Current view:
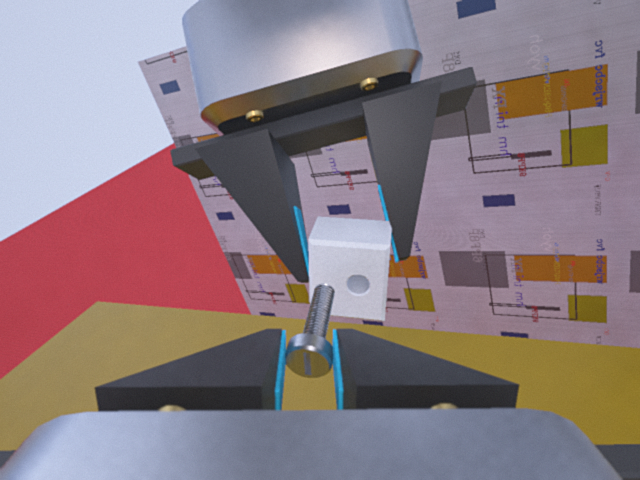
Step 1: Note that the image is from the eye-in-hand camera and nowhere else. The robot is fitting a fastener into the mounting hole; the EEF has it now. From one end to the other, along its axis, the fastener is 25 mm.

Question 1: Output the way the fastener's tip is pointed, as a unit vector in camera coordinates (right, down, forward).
[0.17, -0.58, 0.80]
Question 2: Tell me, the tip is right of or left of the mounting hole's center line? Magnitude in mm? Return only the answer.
8.8 mm left
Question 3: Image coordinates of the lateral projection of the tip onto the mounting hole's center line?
(356, 297)
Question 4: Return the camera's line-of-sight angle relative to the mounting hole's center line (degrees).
33
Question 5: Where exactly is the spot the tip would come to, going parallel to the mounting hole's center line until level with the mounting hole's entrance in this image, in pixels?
(327, 279)
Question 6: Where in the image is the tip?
(324, 291)
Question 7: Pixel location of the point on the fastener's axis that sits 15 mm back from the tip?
(315, 331)
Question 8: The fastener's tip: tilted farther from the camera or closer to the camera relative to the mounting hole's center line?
closer
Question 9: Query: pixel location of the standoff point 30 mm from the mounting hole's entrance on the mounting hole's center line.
(345, 356)
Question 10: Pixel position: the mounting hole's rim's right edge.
(369, 287)
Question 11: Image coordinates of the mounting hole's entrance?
(358, 285)
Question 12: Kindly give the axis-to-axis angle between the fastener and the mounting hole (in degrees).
8
